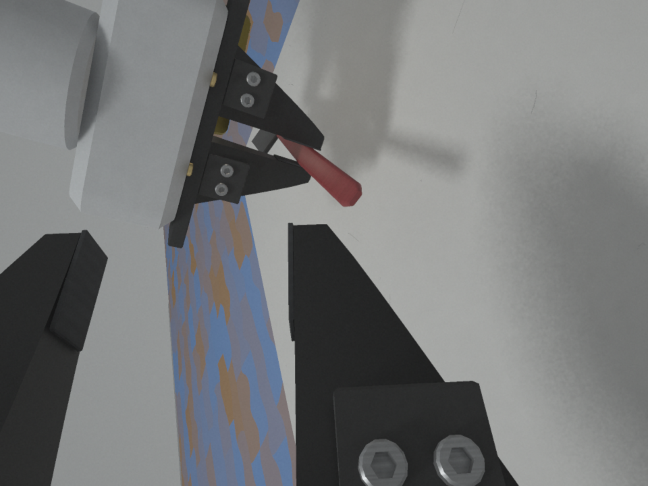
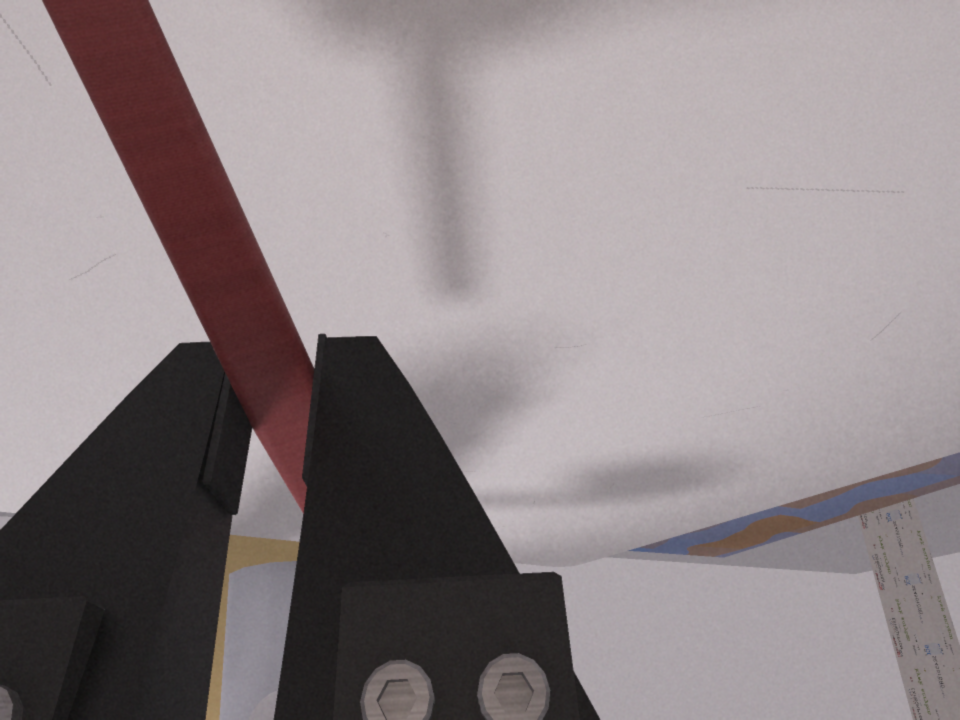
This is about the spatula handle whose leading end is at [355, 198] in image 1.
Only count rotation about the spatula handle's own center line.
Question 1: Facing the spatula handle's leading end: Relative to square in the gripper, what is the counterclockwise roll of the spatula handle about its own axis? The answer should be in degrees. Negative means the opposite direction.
-18
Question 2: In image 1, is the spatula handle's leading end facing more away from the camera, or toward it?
toward
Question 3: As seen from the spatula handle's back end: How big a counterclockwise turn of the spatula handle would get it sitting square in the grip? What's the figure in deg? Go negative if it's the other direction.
-18
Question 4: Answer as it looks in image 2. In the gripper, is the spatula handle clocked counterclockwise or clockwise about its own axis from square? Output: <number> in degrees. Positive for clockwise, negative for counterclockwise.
-18
